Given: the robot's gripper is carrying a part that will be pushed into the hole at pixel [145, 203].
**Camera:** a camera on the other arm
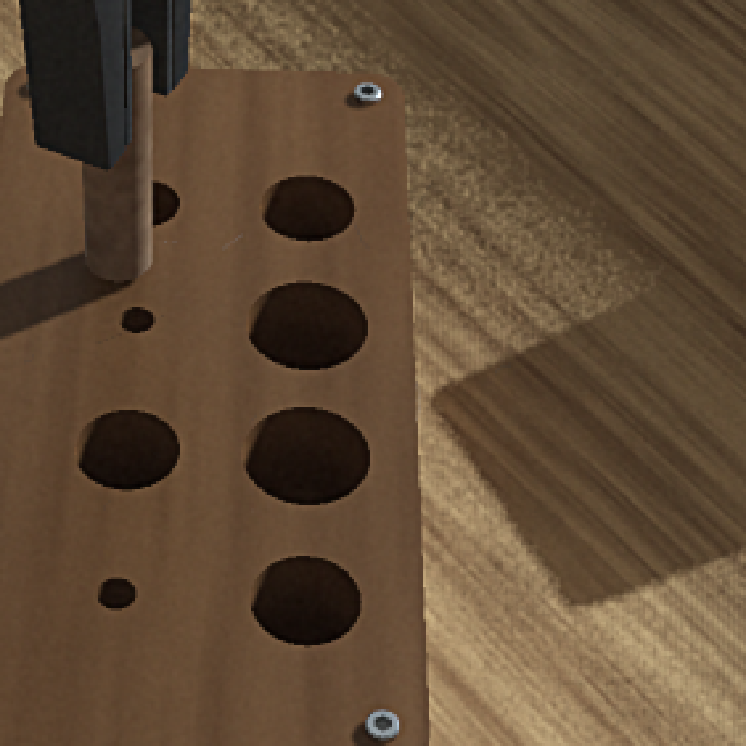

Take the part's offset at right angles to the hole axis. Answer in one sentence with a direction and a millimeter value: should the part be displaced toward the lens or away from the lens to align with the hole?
It should be displaced 12.1 mm away from the lens.
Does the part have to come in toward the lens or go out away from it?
out
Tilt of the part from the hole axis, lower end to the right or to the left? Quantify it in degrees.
0°
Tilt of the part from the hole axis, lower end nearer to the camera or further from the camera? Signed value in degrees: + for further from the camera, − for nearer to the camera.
-1
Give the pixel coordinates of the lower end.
(118, 257)
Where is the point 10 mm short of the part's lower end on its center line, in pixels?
(117, 203)
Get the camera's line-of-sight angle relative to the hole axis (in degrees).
47°
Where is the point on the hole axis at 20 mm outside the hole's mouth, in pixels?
(144, 93)
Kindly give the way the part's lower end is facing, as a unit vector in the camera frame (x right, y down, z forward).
[-0.01, 0.64, 0.77]
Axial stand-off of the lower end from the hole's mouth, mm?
1.2 mm
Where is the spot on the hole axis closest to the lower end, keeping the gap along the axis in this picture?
(145, 196)
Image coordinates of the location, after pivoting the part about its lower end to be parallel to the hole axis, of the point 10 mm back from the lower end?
(117, 204)
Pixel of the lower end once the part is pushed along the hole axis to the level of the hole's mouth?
(119, 264)
